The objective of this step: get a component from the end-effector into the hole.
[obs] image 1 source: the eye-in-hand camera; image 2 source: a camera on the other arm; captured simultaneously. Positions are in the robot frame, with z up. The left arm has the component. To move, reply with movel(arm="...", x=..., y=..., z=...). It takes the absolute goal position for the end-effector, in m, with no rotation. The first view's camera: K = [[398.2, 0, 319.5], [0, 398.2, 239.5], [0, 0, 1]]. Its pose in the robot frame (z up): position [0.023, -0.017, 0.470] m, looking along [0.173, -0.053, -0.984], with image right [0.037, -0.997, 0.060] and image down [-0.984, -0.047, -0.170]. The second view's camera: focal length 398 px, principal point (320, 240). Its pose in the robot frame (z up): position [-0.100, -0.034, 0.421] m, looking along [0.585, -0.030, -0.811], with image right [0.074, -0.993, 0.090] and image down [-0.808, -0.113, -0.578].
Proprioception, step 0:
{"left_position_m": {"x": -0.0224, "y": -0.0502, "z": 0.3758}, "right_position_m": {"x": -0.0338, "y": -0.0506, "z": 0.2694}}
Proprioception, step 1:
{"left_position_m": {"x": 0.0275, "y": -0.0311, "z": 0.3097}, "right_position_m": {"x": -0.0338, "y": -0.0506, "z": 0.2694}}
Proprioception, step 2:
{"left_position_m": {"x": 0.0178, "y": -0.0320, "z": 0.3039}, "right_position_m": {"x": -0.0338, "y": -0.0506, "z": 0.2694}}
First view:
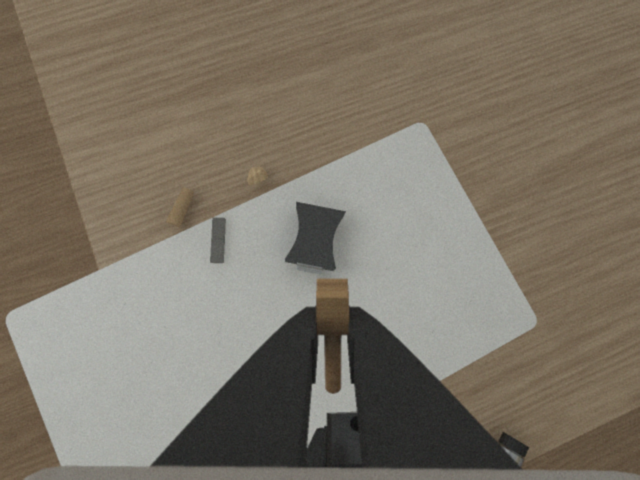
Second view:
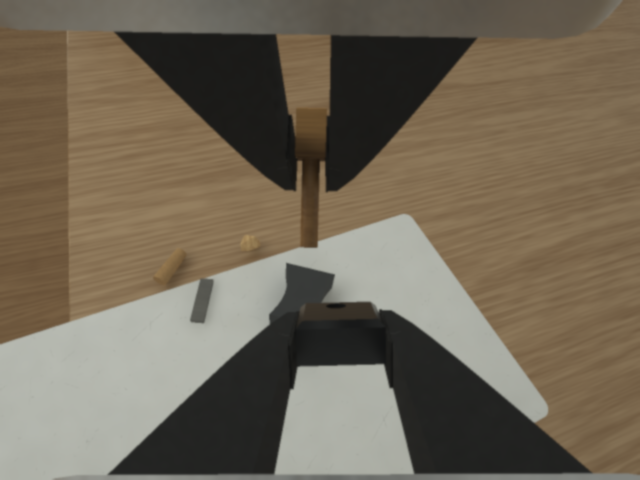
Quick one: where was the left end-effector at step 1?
{"x": 0.0275, "y": -0.0311, "z": 0.3097}
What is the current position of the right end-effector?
{"x": -0.0338, "y": -0.0506, "z": 0.2694}
